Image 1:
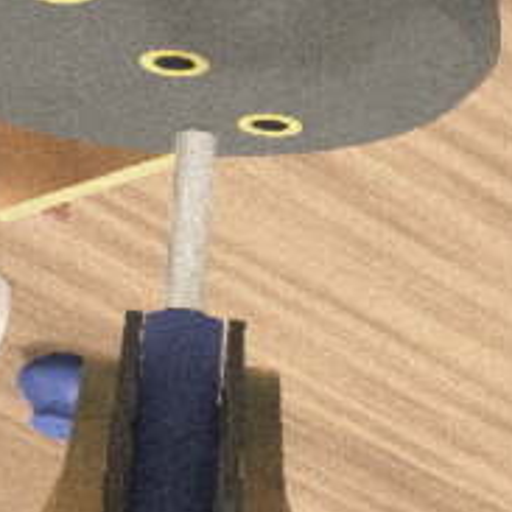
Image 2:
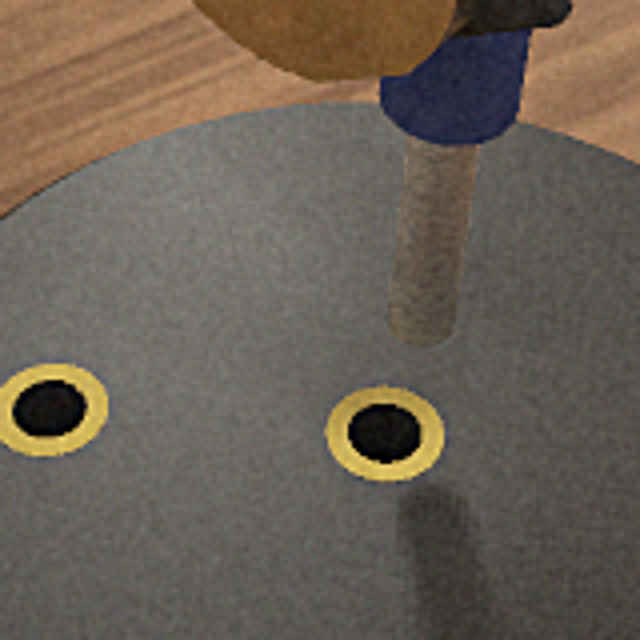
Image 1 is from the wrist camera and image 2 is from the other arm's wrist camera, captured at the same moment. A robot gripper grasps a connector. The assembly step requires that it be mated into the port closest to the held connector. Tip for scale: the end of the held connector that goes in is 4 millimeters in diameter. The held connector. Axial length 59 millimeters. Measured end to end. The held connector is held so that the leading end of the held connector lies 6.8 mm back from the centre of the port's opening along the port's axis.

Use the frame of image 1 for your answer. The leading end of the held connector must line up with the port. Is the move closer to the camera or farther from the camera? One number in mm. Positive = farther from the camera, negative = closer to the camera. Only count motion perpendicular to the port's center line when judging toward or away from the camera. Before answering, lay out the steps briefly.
Image 1: tip at (196, 130), port at (174, 63)
Image 2: tip at (419, 327), port at (385, 433)
Let g be the gap along the axis, d the offset away from image 1's camera, and s the offset to the right in image 1
s ≈ 2.8 mm
In image 1 it looks 6.4 mm out along the axis: 0.94 g + 0.35 d = 6.4
In image 2 it looks 1.7 mm across the axis (right is positive): 0.84 d + 0.55 s = 1.7
Solving: g = 6.7 mm, d = 0.2 mm
Final answer: -0.2

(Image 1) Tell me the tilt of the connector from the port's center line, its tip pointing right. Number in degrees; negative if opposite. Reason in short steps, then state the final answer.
Tip at (196, 130)
30 mm back along its center line: (174, 457)
If it were straight, that would be at (172, 455)
The difference has a component of 2.6 px right
At about 11.19 px/mm, that's 2.6 / 11.19 = 0.2 mm
Its back end leans asin(0.2 / 30) = 0° that way
Final answer: 0

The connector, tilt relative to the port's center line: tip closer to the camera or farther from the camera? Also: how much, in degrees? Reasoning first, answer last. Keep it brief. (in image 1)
If it were straight, the connector would be seen about 72° from end-on
It's seen about 74° from end-on
Its back end leans 74 - 72 = 2° farther from the camera, so its tip points closer to the camera
Final answer: 2° closer

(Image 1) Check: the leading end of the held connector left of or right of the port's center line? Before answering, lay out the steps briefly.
Tip at (196, 130), port at (174, 63)
Gap along the axis ≈ 6.8 mm
Pushed straight in, it lands at (201, 66)
Its miss has a component of 27.5 px right
Scale that way ≈ 9.79 px/mm
Offset = 27.5 / 9.79 = 2.8 mm
Final answer: Right
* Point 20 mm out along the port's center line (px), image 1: (157, 261)
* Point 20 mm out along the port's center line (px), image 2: (399, 186)
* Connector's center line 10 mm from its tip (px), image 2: (435, 205)
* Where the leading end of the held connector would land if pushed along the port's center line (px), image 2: (414, 405)
